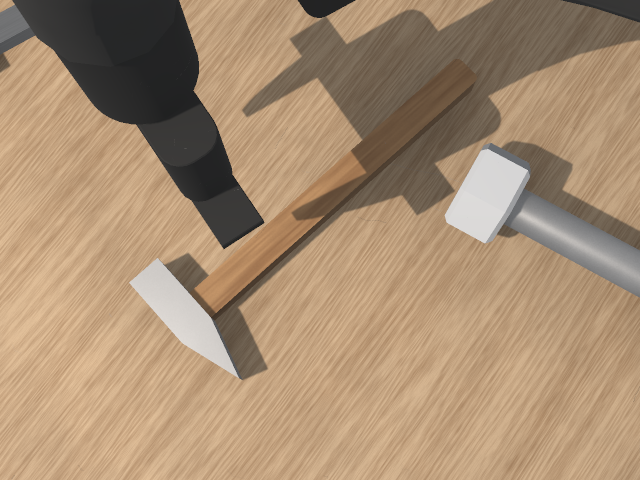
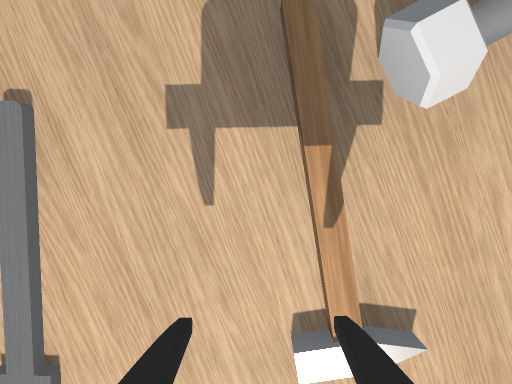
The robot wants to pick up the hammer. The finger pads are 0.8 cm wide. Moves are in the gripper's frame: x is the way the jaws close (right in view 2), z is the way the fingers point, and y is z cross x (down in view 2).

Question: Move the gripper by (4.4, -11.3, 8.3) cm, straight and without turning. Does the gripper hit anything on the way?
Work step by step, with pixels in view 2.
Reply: Path of the gripper's tip: (263, 323) to (321, 113)
Height above the table: 6.6 cm to -1.6 cm
After 11.8 cm, a finger hits the table at (365, 137).
Answer: Yes.

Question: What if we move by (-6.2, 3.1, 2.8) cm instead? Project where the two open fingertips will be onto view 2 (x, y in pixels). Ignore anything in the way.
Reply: (101, 350) and (218, 349)

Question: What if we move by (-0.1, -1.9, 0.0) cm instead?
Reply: (189, 286) and (332, 285)

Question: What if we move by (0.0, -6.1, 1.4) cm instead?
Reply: (193, 198) and (328, 196)

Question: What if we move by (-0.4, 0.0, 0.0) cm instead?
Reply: (185, 324) and (326, 322)
